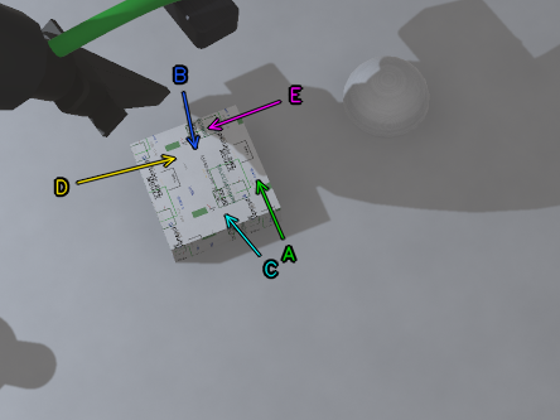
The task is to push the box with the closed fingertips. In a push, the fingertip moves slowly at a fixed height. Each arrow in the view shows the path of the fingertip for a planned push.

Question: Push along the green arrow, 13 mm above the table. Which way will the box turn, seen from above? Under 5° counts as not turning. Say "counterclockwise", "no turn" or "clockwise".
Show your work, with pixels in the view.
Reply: The push goes from (282, 238) to (258, 181).
In the view, it goes mostly up.
The center of mass is at (205, 183).
The push's line passes right of the center of mass.
Pushing up, right of the center of mass, turns it counterclockwise.
Answer: counterclockwise
